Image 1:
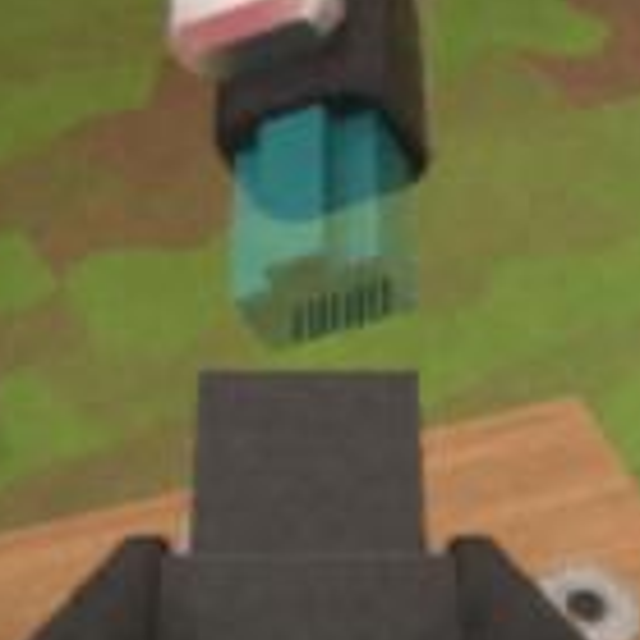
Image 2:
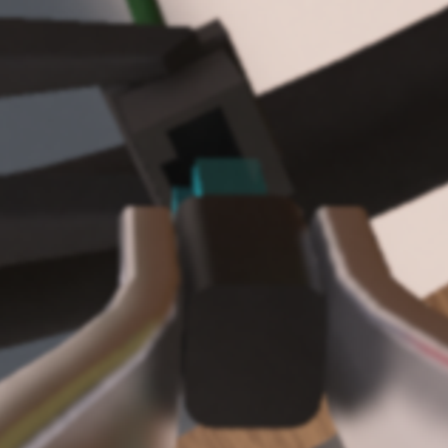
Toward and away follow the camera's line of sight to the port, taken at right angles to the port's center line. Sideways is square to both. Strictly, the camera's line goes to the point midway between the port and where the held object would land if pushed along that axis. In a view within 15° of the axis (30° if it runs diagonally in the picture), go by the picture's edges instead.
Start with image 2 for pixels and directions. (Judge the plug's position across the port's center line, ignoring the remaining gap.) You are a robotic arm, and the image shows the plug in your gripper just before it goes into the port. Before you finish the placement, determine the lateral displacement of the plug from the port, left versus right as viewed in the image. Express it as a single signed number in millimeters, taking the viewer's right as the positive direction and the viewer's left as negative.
-1.2 mm
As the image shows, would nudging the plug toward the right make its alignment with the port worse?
No
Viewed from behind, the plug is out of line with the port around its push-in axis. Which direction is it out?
Clockwise
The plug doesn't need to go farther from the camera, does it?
No, it doesn't.
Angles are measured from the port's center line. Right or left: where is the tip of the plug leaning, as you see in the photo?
right
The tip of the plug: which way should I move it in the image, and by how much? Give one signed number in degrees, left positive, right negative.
5°
